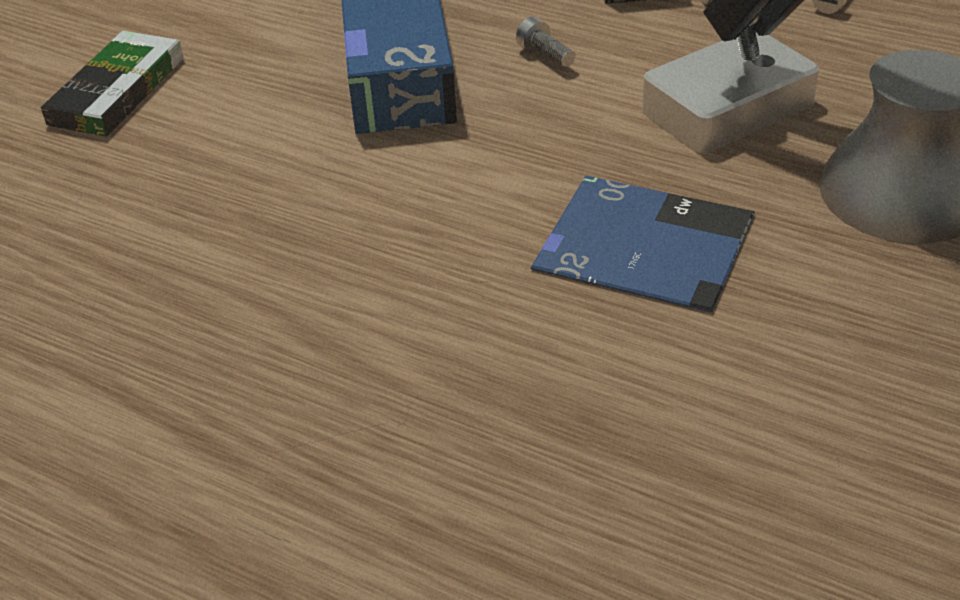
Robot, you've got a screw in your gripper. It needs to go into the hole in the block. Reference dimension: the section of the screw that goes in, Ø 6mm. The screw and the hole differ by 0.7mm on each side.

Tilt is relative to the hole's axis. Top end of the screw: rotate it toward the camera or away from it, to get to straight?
Away

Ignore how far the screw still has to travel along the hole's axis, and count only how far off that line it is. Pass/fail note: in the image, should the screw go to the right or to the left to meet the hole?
To the right

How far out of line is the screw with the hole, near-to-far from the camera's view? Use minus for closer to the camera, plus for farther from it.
-2 mm

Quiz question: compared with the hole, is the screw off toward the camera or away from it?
Toward it

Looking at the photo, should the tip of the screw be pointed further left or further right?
It should be pointed further left.

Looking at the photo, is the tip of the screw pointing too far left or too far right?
It's pointing too far right.
